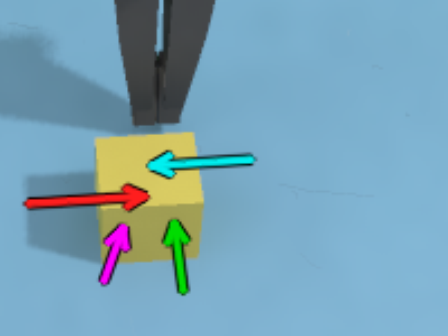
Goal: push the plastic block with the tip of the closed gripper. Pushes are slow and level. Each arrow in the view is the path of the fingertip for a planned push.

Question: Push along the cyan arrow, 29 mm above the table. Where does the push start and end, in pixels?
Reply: From (250, 159) to (152, 165)

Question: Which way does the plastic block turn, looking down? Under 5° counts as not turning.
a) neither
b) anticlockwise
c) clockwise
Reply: b
